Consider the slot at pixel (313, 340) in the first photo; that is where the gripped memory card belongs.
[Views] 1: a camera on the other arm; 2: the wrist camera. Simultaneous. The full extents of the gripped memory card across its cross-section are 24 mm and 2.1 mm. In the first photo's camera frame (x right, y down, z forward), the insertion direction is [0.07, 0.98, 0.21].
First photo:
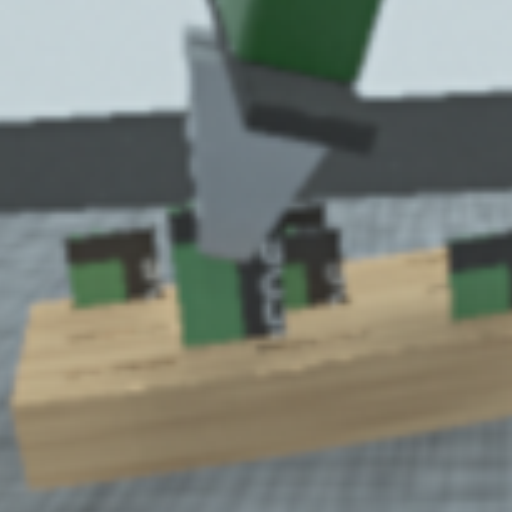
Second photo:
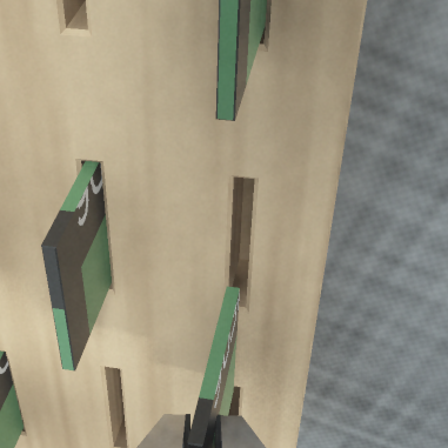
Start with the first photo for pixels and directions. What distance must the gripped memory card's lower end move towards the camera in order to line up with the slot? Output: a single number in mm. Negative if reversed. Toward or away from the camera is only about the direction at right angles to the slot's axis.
-1.0
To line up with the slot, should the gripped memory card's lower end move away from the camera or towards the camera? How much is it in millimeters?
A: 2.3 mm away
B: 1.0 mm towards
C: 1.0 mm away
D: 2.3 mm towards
C
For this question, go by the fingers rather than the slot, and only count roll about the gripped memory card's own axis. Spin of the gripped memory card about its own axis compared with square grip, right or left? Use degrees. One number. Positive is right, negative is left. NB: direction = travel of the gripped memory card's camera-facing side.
0
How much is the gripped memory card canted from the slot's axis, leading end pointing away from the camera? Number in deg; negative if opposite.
0
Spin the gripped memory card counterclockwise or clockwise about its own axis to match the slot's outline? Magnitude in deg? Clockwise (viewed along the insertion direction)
0°
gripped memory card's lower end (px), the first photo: (234, 341)
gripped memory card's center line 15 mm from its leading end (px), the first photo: (227, 278)
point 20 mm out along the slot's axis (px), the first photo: (304, 256)
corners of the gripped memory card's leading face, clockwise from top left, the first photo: (182, 346), (286, 332), (287, 336), (182, 349)
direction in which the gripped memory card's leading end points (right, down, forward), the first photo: [0.05, 0.98, 0.21]
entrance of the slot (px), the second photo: (239, 249)
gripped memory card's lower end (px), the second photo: (230, 341)
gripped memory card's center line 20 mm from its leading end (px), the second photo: (209, 432)
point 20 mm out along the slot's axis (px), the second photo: (216, 339)
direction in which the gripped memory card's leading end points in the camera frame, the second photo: [0.21, -0.70, 0.69]
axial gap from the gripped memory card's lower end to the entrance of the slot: 2.4 mm
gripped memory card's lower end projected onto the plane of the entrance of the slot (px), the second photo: (232, 331)
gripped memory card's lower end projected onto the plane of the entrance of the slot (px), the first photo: (236, 351)
